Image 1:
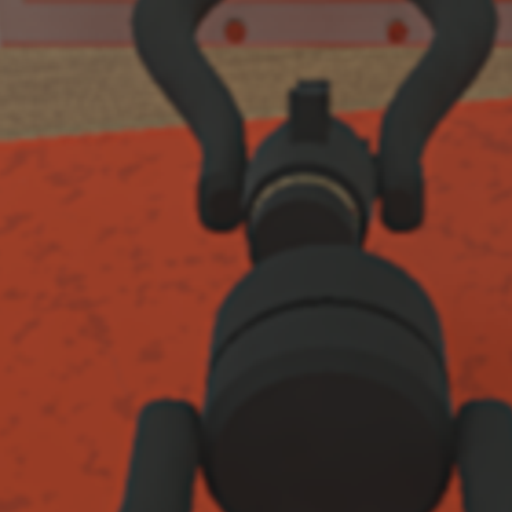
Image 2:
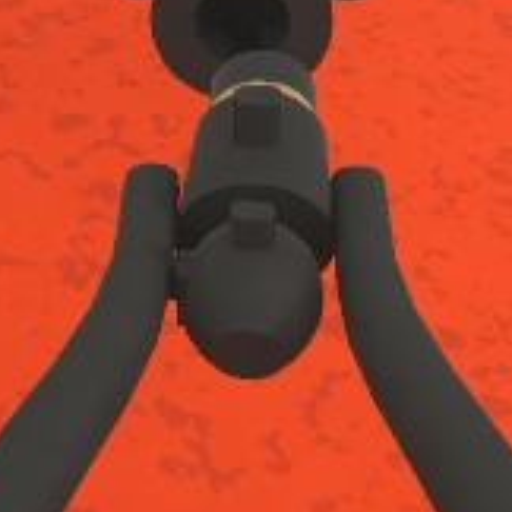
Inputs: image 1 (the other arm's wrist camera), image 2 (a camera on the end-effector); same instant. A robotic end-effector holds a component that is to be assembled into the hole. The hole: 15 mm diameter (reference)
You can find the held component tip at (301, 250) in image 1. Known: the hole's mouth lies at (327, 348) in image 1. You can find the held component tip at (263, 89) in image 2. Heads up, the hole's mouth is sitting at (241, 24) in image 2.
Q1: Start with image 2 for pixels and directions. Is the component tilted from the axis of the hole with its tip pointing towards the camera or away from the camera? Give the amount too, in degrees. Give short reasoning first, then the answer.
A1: If it were straight, the component would be seen about 31° from end-on
It's seen about 40° from end-on
Its rear end leans 40 - 31 = 9° away from the camera, so its tip points towards the camera
Answer: 9° towards
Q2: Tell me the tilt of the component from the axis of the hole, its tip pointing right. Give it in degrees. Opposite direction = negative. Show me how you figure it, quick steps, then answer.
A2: Tip at (263, 89)
30 mm back along its center line: (254, 245)
If it were straight, that would be at (263, 216)
The difference has a component of 8.1 px left
At about 8.17 px/mm, that's 8.1 / 8.17 = 1.0 mm
Its rear end leans asin(1.0 / 30) = 2° that way, so its tip points right
Answer: 2
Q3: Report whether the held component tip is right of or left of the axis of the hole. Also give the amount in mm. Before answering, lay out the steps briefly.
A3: Tip at (263, 89), hole at (241, 24)
Gap along the axis ≈ 22.1 mm
Pushed straight in, it lands at (263, 16)
Its miss has a component of 21.9 px right
Scale that way ≈ 6.44 px/mm
Offset = 21.9 / 6.44 = 3.4 mm
Answer: 3.4 mm right
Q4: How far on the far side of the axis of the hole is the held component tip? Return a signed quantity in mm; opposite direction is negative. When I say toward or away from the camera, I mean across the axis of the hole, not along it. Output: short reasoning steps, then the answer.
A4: Image 2: tip at (263, 89), hole at (241, 24)
Image 1: tip at (301, 250), hole at (327, 348)
Let g be the gap along the axis, d the offset away from image 2's camera, and s the offset to the right in image 2
s ≈ 3.4 mm
In image 2 it looks 9.0 mm out along the axis: 0.47 g + 0.88 d - 0.02 s = 9.0
In image 1 it looks 13.0 mm out along the axis: 0.53 g - 0.85 d - 0.01 s = 13.0
Solving: g = 22.1 mm, d = -1.5 mm
Answer: -1.5
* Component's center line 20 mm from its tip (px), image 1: (308, 204)
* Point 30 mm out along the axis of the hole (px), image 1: (327, 232)
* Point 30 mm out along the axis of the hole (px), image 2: (238, 127)
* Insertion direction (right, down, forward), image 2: [0.00, -0.57, 0.82]
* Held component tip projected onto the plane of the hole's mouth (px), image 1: (299, 339)
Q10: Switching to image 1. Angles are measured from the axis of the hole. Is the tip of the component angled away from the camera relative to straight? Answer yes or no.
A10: no
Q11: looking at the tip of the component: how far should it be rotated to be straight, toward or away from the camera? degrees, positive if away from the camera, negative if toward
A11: +9°
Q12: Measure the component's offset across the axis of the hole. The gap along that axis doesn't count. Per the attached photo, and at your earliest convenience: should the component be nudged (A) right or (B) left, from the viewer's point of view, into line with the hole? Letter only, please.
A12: A
